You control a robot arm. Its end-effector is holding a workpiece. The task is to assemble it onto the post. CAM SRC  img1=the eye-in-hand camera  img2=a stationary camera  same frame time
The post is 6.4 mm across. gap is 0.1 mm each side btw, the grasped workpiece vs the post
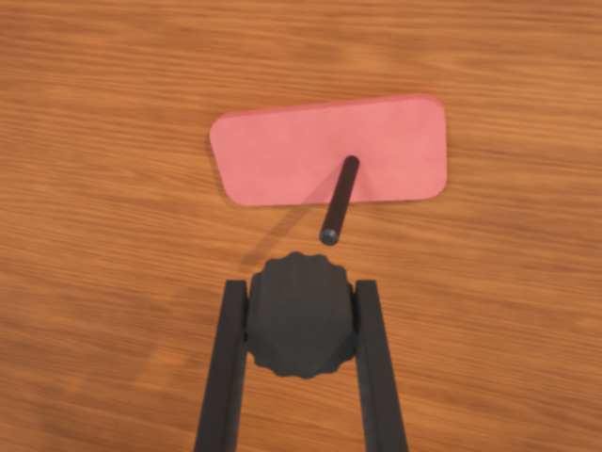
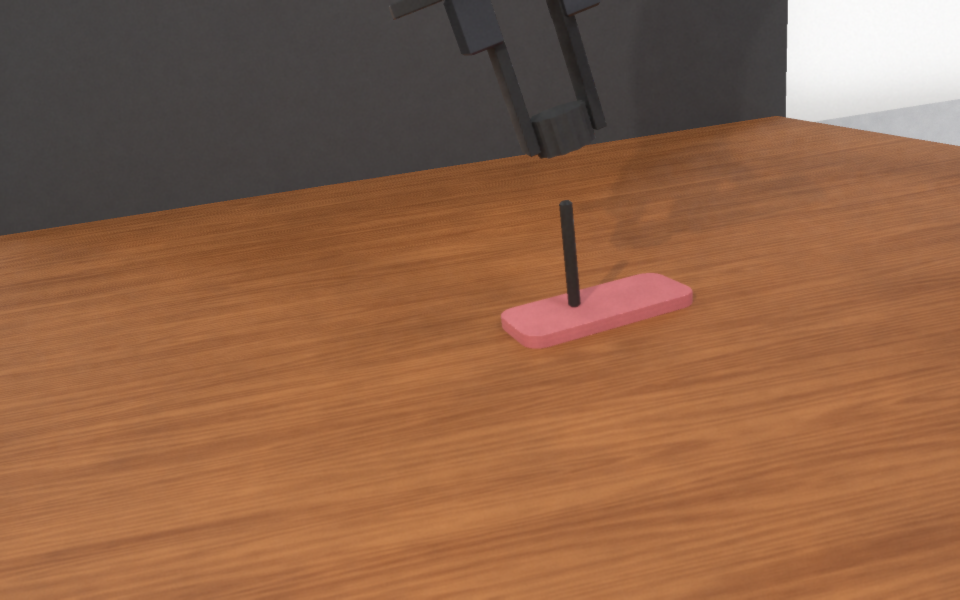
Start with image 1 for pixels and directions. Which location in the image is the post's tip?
(327, 240)
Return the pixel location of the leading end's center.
(301, 292)
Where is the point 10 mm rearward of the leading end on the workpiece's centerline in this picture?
(301, 319)
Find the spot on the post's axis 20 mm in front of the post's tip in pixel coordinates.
(315, 281)
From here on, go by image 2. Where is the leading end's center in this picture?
(566, 147)
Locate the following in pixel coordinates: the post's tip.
(565, 201)
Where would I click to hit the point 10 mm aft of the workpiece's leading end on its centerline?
(560, 126)
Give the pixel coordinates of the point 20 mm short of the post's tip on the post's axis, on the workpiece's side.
(561, 159)
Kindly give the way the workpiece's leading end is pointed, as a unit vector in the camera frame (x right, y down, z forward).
[0.34, 0.87, 0.36]
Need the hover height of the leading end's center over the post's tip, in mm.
26
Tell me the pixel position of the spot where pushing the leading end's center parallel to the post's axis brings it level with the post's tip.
(571, 200)
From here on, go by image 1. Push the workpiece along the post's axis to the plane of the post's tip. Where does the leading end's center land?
(319, 237)
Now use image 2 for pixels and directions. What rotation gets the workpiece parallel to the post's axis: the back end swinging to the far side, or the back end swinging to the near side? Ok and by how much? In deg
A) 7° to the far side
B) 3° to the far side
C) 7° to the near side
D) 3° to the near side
B
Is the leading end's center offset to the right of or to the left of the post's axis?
Right
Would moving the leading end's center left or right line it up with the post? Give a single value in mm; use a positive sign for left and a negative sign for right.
3
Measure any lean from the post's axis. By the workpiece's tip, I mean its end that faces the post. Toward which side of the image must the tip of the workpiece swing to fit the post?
Left
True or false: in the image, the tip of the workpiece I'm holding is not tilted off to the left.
True
